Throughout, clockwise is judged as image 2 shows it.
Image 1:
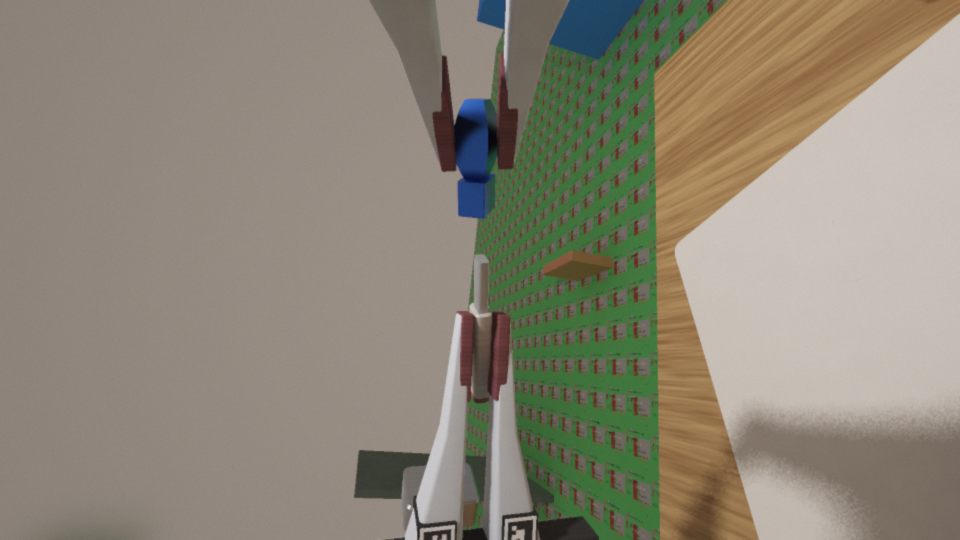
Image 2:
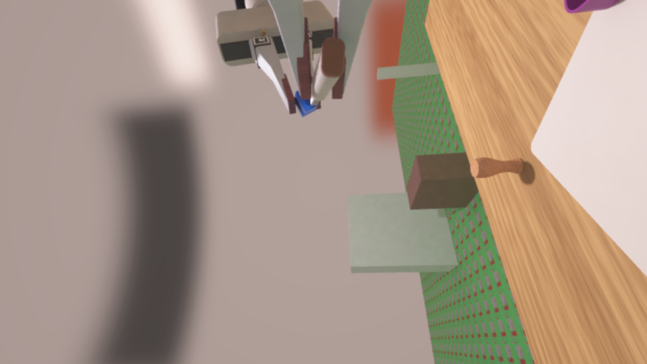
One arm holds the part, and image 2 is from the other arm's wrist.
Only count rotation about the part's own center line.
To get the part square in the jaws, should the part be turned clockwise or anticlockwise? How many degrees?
Clockwise, 16.9°
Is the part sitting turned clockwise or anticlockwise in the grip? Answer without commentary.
Anticlockwise
